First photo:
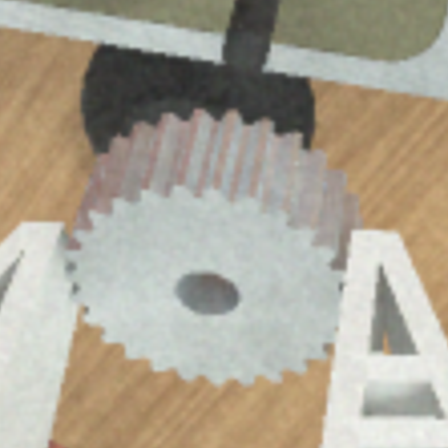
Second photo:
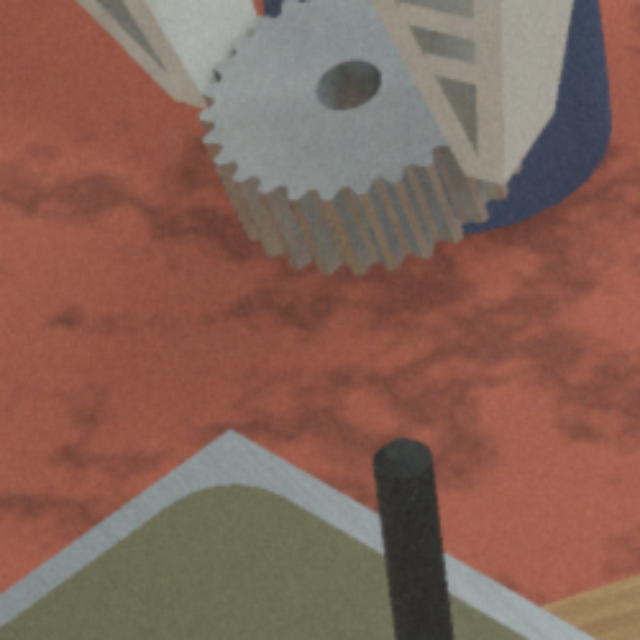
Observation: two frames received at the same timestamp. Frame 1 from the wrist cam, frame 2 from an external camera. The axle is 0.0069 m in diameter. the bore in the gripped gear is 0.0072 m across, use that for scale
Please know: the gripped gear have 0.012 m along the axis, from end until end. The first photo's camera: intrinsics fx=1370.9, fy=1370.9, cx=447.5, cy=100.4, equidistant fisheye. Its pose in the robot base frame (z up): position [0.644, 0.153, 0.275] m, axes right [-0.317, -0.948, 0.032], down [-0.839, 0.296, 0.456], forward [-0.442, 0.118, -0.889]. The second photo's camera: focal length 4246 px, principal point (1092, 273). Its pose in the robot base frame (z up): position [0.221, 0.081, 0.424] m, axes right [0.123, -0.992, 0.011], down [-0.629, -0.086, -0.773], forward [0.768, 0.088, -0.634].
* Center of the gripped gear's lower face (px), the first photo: (224, 216)
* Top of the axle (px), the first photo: (243, 58)
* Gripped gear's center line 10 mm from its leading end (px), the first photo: (210, 279)
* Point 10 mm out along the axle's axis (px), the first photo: (236, 89)
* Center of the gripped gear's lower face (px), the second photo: (379, 161)
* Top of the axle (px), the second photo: (401, 448)
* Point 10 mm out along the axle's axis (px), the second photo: (392, 382)
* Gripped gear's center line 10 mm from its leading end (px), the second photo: (354, 98)
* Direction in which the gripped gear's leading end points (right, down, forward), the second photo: [0.14, 0.65, 0.75]
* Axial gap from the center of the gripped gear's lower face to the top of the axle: 42.5 mm
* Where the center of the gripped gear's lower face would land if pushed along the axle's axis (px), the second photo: (415, 454)
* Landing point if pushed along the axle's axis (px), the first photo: (257, 58)

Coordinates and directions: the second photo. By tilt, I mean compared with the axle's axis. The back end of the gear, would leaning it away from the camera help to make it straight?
Yes

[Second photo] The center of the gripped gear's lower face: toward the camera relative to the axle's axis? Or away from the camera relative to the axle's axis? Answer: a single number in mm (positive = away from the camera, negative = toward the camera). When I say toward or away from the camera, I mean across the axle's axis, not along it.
-1.2

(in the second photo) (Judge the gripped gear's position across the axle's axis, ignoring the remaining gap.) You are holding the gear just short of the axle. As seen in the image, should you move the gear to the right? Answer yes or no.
No

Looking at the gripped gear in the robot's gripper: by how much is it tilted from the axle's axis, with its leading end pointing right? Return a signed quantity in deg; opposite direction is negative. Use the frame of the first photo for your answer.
0

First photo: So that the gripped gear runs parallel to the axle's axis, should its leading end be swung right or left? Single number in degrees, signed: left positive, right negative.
0
